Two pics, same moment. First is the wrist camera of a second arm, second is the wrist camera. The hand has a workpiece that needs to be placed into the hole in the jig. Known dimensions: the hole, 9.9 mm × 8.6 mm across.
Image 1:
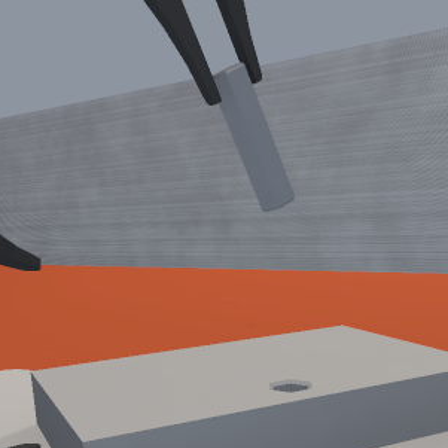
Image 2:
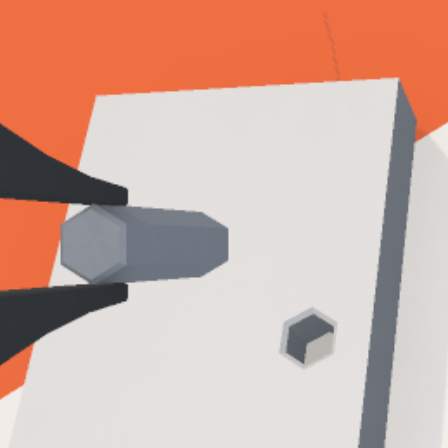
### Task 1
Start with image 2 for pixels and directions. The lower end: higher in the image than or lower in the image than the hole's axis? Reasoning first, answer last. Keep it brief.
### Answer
Lower end at [203, 244], hole at [308, 337]
Gap along the axis ≈ 44.1 mm
Pushed straight in, it lands at [303, 344]
Its miss has a component of 6.5 px down in the image
Scale that way ≈ 5.27 px/mm
Offset = 6.5 / 5.27 = 1.2 mm
So: Lower
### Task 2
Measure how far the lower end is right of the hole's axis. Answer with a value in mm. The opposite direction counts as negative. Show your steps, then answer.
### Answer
Lower end at [203, 244], hole at [308, 337]
Gap along the axis ≈ 44.1 mm
Pushed straight in, it lands at [303, 344]
Its miss has a component of 4.4 px left
Scale that way ≈ 5.32 px/mm
Offset = 4.4 / 5.32 = 0.8 mm
So: -0.8
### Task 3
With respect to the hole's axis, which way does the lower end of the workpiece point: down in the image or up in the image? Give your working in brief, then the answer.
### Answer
Lower end at [203, 244]
30 mm back along its center line: [96, 244]
If it were straight, that would be at [95, 137]
The difference has a component of 97.7 px down in the image
At about 7.88 px/mm, that's 97.7 / 7.88 = 12.4 mm
Its top leans asin(12.4 / 30) = 24° that way, so its lower end points up in the image
So: Up
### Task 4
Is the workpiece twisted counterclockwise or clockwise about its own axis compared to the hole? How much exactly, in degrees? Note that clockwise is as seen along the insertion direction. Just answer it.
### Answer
0 deg
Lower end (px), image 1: [278, 203]
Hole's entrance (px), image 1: [290, 385]
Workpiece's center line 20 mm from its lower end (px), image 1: [246, 120]
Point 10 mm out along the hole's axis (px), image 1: [289, 346]
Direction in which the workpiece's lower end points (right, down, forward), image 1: [0.40, 0.82, 0.41]
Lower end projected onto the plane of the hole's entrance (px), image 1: [284, 385]
